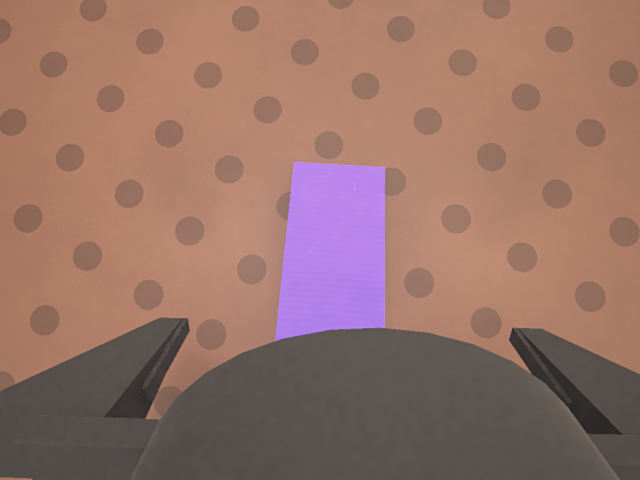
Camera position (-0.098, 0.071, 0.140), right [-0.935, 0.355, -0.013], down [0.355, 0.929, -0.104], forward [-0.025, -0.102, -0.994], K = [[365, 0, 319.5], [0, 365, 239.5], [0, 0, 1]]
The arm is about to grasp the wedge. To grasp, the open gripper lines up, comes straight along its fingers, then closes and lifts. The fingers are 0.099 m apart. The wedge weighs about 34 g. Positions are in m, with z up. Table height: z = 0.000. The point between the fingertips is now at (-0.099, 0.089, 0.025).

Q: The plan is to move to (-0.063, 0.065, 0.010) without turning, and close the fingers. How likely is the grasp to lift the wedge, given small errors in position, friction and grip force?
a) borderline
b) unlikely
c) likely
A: b

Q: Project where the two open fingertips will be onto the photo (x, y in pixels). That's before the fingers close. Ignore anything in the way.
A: (88, 292) and (366, 299)
